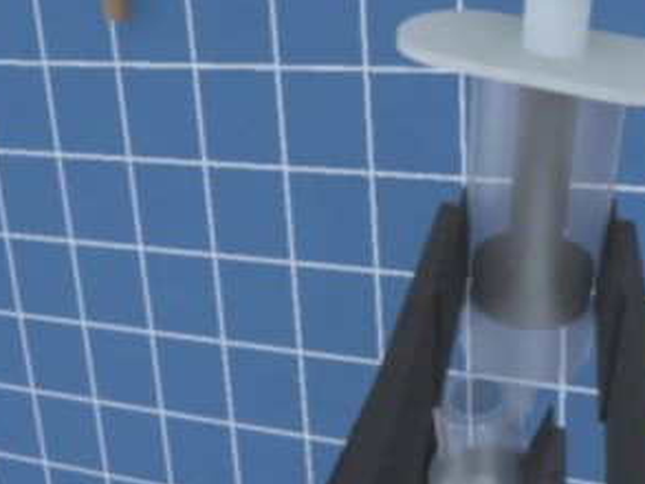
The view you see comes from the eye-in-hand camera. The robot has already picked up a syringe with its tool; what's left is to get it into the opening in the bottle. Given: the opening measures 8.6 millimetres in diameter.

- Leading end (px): [520, 409]
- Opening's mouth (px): [477, 396]
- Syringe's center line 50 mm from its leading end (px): [547, 119]
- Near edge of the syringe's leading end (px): [521, 417]
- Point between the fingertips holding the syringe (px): [535, 244]
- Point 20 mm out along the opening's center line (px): [468, 301]

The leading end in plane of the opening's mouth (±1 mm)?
Yes
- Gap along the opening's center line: 0.4 mm
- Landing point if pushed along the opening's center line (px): [520, 410]
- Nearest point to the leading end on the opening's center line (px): [476, 394]

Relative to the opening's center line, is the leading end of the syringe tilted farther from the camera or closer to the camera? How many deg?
Closer, 4°

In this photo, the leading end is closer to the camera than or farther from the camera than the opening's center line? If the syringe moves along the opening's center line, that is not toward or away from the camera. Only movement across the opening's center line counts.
Closer

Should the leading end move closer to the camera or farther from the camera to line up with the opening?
Farther

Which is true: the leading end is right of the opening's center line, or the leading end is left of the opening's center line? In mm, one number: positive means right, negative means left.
+6.9

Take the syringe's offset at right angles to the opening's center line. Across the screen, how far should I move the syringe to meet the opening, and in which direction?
6.9 mm to the left

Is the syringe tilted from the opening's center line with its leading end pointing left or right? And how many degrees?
Left, 6°

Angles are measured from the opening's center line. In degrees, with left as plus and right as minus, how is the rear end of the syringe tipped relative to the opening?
-6°
